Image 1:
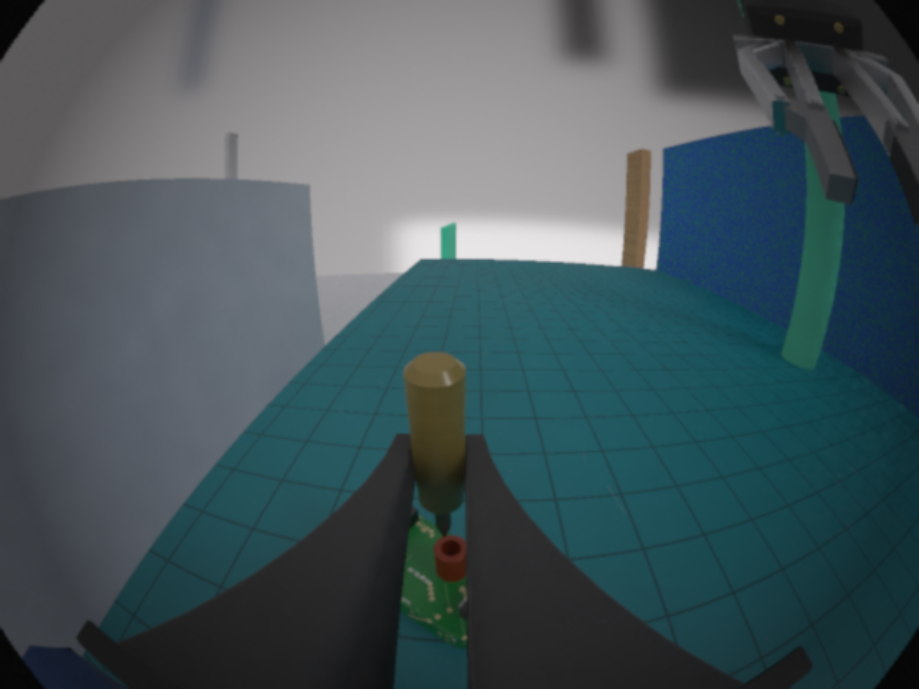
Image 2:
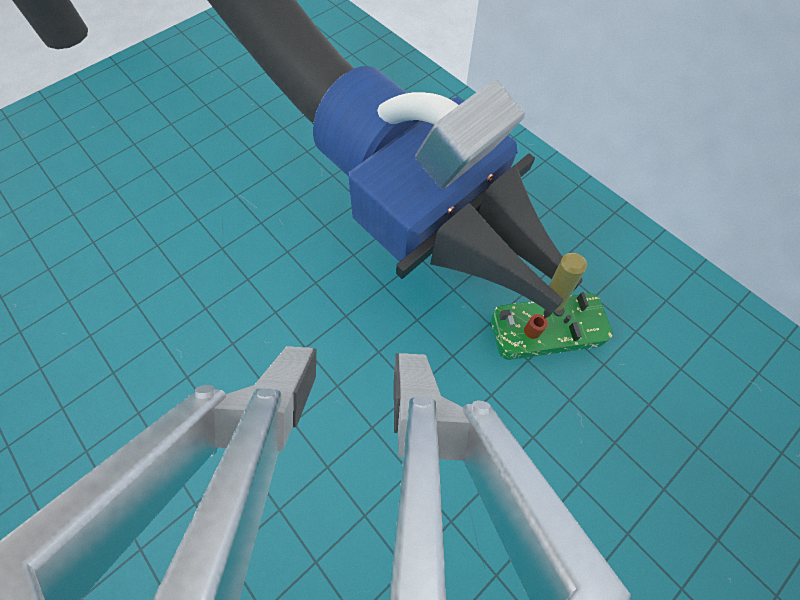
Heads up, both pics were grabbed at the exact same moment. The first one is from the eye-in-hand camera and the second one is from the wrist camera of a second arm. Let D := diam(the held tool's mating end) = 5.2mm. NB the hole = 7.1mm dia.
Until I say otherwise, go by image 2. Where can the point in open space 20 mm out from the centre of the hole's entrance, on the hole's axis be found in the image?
[547, 309]
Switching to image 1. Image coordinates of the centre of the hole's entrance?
[451, 547]
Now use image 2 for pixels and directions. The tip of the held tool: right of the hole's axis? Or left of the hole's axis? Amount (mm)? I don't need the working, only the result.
2.6 mm right
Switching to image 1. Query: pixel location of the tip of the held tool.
[444, 537]
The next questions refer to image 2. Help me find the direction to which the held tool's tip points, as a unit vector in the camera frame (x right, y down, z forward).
[0.05, 0.47, 0.88]
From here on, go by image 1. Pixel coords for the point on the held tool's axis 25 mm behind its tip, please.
[441, 492]
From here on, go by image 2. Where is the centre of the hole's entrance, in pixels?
[538, 321]
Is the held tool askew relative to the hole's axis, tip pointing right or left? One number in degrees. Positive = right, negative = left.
+2
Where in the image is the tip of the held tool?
[544, 318]
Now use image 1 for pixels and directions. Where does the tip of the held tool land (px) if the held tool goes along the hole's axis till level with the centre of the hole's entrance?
[444, 544]
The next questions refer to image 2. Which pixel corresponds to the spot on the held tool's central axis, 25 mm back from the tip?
[554, 300]
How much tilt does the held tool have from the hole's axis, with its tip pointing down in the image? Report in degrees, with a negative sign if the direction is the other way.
+3
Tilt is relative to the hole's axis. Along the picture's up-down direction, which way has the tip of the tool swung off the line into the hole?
Downward
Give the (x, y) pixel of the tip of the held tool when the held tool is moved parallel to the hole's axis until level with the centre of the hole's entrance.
[542, 321]
